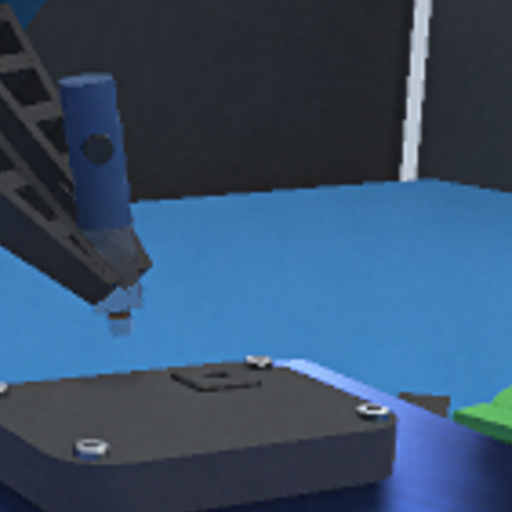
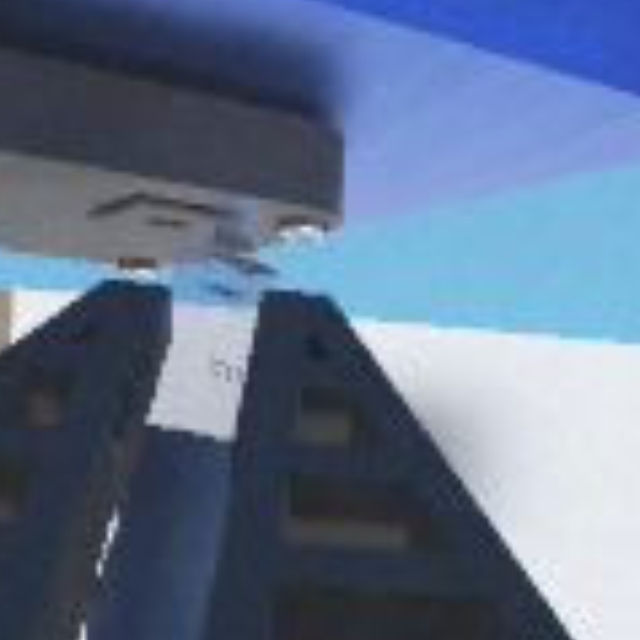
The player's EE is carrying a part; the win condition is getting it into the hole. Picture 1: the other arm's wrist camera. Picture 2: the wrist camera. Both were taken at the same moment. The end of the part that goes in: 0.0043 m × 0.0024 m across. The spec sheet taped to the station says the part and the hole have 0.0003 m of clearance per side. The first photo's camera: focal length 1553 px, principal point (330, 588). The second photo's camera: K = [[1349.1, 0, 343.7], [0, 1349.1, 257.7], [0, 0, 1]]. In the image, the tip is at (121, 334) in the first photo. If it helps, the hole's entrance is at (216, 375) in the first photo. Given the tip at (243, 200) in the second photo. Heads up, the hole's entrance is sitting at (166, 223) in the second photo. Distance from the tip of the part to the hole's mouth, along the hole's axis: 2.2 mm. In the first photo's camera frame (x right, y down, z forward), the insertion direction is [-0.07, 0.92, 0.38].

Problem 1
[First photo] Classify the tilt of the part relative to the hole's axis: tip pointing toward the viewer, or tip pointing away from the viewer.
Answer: away
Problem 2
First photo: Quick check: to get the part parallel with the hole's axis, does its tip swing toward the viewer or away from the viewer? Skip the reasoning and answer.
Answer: toward
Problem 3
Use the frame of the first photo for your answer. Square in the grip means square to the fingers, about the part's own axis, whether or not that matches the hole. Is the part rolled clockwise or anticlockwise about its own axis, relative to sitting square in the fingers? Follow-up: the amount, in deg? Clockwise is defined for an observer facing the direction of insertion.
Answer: Can't tell exactly from this view: somewhere between 12° anticlockwise and 46° anticlockwise. I'd look again from closer, or from another side.
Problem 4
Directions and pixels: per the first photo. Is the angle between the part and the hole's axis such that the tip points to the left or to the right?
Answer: right
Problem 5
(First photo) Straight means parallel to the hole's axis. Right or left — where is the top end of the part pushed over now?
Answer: It is pushed over to the left.
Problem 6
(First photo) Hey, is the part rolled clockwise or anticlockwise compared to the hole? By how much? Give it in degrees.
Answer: Can't tell exactly from this view: somewhere between 39° clockwise and 6° clockwise. I'd look again from closer, or from another side.
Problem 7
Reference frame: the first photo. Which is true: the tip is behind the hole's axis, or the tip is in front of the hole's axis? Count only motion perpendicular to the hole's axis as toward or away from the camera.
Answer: behind
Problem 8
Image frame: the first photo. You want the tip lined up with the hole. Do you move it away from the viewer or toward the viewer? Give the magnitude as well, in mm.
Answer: toward, 16.9 mm
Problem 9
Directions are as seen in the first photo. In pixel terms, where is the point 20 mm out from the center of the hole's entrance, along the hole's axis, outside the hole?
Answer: (221, 255)
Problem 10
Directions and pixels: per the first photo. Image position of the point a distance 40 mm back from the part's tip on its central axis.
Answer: (89, 102)
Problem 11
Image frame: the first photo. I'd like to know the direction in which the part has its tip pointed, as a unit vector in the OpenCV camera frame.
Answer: [0.07, 0.88, 0.48]
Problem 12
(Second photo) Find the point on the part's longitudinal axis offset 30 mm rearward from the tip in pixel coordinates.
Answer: (165, 568)
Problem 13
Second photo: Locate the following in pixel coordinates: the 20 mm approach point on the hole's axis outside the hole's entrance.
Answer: (155, 427)
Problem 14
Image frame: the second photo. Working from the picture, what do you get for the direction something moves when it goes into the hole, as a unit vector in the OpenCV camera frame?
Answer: [0.03, -0.98, 0.17]
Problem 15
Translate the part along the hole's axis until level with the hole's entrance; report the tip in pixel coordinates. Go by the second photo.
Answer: (244, 173)
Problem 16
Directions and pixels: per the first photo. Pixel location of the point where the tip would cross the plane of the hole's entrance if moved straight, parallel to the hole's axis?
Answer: (121, 346)
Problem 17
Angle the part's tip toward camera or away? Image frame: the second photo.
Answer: toward
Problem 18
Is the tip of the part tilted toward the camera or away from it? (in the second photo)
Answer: away
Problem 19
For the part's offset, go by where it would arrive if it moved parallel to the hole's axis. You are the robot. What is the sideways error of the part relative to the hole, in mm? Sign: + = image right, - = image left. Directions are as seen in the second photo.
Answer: +6.7 mm
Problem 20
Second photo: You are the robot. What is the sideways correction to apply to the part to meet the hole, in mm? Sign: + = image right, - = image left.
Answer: -6.7 mm
